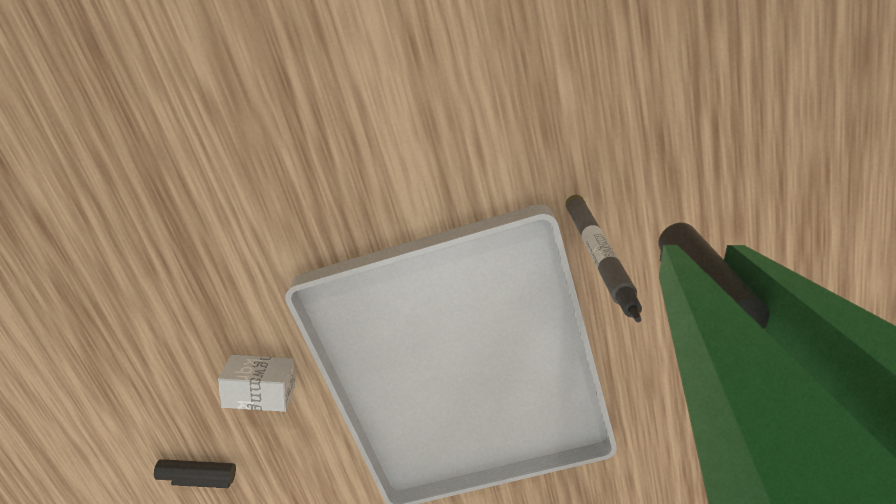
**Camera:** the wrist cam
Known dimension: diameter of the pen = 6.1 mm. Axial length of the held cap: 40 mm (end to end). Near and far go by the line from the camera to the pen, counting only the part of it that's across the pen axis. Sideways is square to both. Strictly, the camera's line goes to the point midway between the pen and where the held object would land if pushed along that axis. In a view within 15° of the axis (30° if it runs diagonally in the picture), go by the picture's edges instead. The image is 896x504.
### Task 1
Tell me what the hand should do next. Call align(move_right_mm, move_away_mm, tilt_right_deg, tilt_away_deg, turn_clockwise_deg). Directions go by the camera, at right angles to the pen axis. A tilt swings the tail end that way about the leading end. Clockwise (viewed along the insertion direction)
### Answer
align(-20.9, 18.0, 0, -2, 0)
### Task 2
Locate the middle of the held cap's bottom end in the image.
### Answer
(677, 239)
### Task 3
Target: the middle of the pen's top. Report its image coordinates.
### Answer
(638, 319)
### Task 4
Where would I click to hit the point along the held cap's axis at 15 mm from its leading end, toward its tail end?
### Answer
(699, 265)
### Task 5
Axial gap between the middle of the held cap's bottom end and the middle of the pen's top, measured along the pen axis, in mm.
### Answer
3.1 mm
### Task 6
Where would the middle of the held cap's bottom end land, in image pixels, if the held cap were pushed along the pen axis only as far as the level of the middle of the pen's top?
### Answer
(673, 235)
